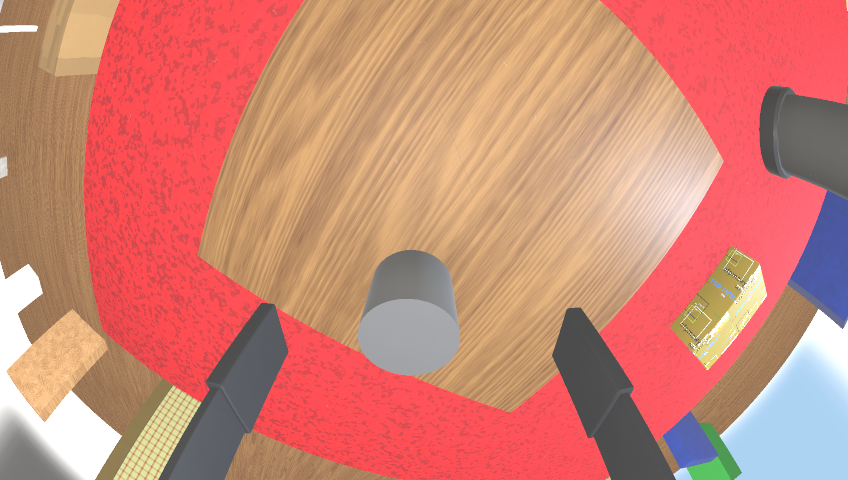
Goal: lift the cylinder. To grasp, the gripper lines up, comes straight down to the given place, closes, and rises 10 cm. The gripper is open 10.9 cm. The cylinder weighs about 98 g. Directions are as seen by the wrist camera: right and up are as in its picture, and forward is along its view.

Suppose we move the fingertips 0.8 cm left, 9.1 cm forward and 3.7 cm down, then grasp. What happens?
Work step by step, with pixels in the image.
Open fingertips: (333, 343) and (489, 346)
Their height above the table: 1.2 cm
Way in: clear.
Between the pads: nothing. They close 0.6 cm to the side of it.
Answer: The fingers miss it, and close on air.
